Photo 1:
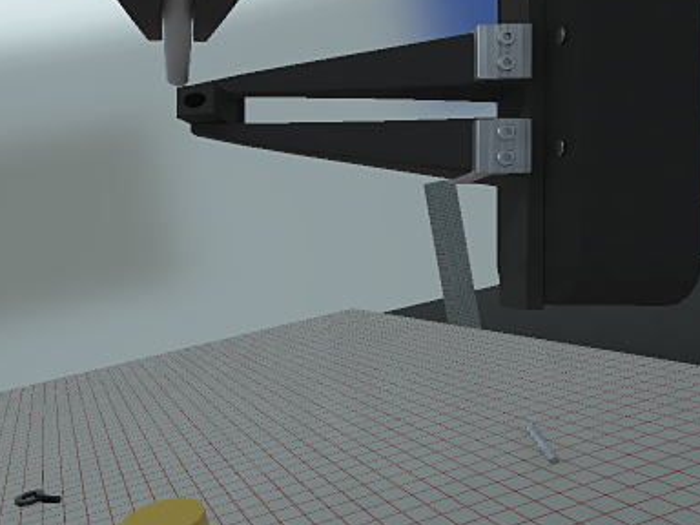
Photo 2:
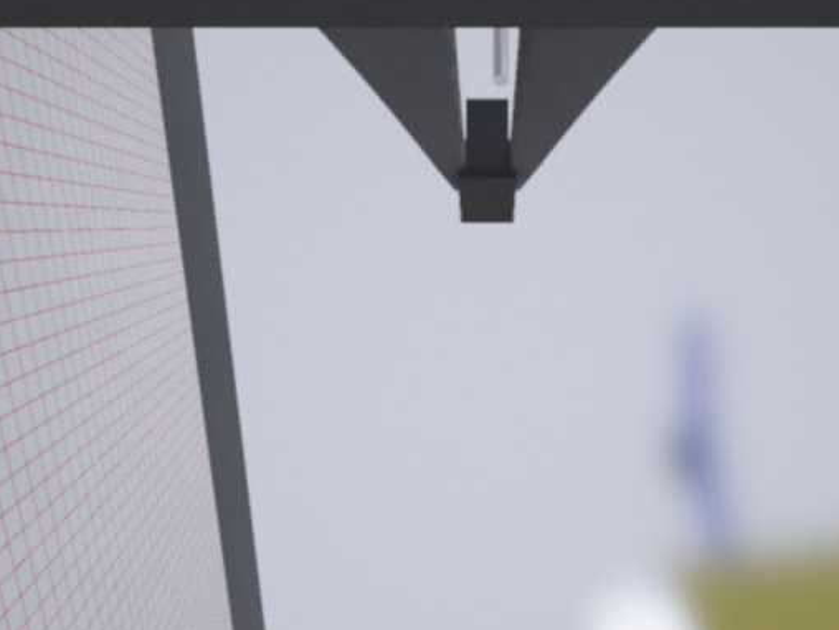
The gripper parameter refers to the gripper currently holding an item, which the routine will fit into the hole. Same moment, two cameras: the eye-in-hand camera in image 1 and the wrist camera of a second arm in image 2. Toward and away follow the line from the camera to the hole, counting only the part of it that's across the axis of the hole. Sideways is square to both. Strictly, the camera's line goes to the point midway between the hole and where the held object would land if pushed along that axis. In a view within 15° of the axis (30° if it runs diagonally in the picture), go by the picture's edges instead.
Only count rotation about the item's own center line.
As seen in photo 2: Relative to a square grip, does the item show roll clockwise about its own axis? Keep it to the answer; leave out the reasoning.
No
